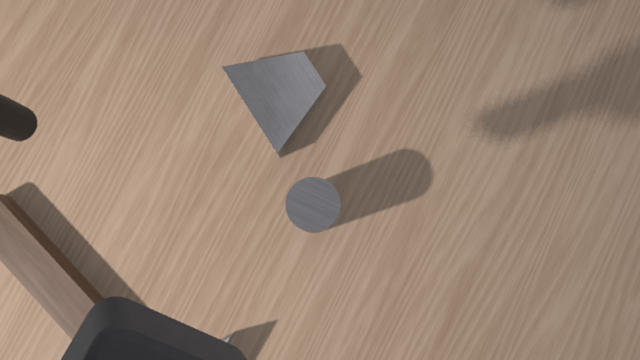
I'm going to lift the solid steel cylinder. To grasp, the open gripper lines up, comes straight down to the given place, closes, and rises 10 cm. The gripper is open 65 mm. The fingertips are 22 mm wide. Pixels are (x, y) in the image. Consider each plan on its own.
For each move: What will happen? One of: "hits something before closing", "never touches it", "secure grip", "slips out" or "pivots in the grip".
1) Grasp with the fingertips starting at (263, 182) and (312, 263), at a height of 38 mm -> slips out
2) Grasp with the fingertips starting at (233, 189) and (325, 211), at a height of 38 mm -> hits something before closing
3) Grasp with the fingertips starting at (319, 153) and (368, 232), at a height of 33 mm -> slips out
